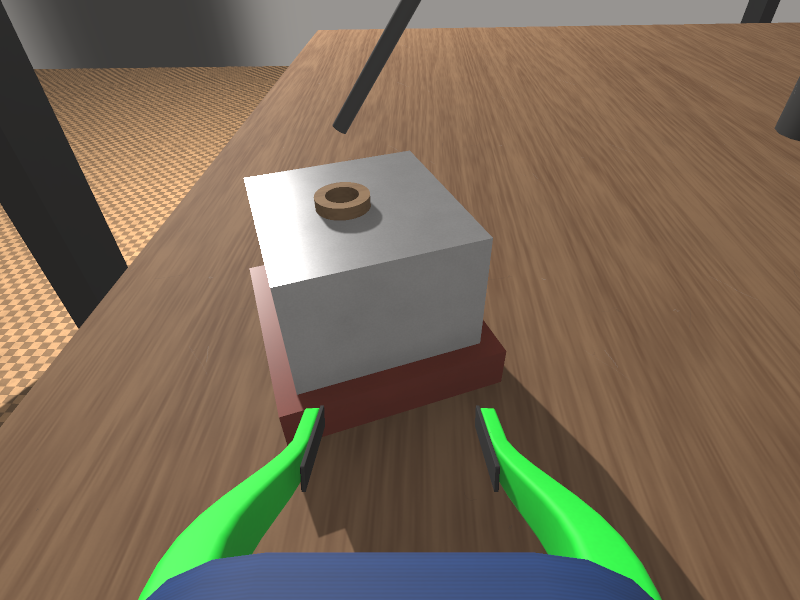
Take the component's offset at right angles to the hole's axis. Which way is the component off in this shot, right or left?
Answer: It's off to the right.
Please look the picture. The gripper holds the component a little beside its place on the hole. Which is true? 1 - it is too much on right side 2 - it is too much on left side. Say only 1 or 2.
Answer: 1
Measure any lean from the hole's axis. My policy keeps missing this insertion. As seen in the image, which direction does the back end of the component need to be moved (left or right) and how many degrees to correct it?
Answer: Left, 35 degrees
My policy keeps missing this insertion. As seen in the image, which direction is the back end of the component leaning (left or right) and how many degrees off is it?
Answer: Right, 35 degrees
